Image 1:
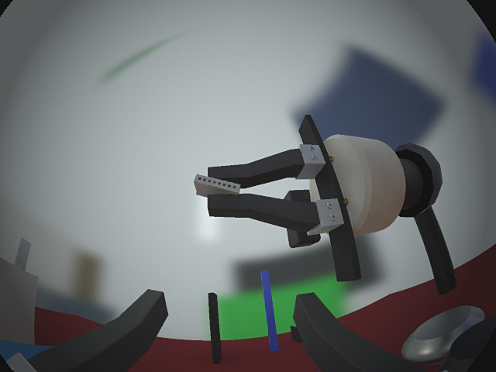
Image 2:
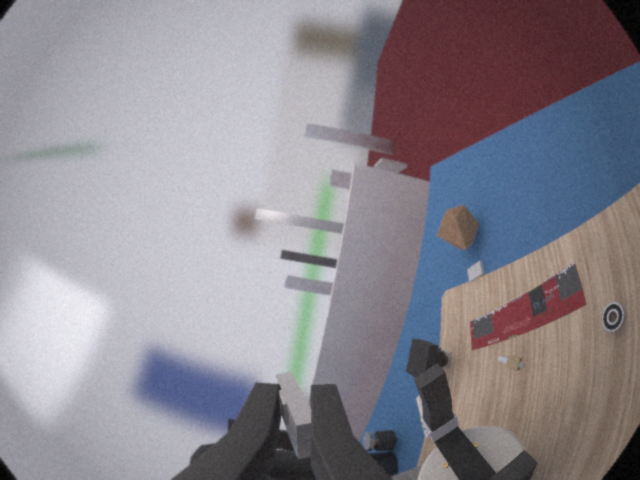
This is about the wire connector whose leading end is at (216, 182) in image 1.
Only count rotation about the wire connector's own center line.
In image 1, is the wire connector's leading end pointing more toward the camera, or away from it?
Toward
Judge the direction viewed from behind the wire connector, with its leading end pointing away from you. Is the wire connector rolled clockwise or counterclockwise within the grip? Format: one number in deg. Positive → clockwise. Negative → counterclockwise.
-18
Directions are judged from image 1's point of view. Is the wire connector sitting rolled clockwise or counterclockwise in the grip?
Clockwise
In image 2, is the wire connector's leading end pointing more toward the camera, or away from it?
Away
